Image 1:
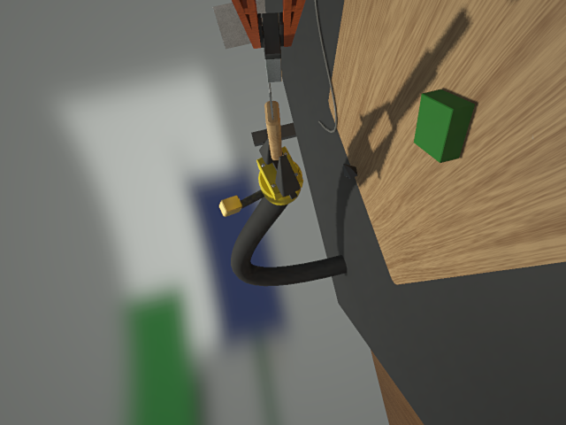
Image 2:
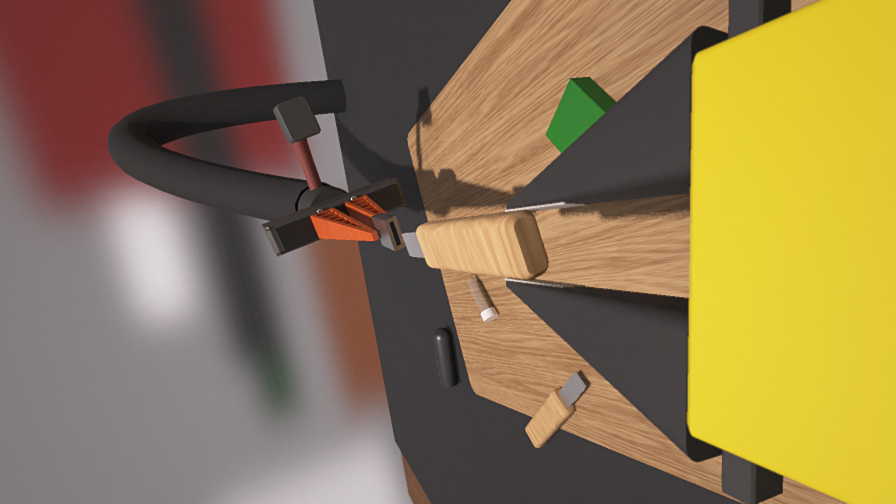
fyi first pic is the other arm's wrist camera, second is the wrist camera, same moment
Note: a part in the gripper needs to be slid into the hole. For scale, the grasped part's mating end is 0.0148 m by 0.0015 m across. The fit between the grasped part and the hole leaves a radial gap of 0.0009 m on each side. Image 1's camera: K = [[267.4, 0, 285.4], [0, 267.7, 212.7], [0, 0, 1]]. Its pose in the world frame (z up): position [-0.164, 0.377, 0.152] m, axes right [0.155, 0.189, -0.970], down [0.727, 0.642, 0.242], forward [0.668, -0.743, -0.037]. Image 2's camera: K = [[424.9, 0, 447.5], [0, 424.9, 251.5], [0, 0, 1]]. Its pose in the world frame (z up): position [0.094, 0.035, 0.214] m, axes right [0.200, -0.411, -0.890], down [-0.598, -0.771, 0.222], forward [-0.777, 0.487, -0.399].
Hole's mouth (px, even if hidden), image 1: [273, 64]
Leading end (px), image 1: [269, 83]
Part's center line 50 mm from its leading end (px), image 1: [273, 118]
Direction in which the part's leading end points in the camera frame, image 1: [-0.01, -0.16, -0.99]
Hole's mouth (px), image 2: [395, 233]
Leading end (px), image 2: [406, 244]
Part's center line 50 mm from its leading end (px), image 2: [439, 244]
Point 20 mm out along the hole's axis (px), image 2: [406, 237]
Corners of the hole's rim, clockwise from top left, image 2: [388, 222], [393, 220], [401, 244], [397, 246]
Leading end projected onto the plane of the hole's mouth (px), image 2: [390, 238]
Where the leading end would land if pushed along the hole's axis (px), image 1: [266, 61]
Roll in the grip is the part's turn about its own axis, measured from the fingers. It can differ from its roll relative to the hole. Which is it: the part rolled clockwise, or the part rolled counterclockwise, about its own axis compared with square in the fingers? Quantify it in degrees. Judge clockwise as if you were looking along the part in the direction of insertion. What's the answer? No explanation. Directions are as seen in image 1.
Counterclockwise, 22°
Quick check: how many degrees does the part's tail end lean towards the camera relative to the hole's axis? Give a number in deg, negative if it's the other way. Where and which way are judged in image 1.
9
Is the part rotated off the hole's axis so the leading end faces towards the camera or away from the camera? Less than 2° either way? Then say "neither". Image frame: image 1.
Away
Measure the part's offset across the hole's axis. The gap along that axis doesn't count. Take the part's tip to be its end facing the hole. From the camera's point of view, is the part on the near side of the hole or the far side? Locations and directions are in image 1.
The far side.
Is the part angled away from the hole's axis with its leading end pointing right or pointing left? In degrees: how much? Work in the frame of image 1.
0°
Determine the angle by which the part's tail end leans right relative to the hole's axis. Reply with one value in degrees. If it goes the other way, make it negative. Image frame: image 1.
0
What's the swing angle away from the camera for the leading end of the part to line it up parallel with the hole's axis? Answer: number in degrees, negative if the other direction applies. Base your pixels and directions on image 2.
-6
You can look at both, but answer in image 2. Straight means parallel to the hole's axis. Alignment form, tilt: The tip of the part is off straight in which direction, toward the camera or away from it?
The tip is off straight by 6° away from the camera.
